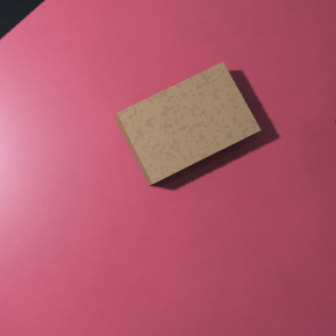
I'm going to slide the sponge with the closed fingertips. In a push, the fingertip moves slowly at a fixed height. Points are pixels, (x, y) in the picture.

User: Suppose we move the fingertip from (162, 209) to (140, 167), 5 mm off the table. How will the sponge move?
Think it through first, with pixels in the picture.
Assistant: In the picture, it goes mostly up.
The center of mass is at (185, 124).
The push's line passes left of the center of mass.
Pushing up, left of the center of mass, turns it clockwise.
Answer: It slides, and turns clockwise by about 20° (seen from above).
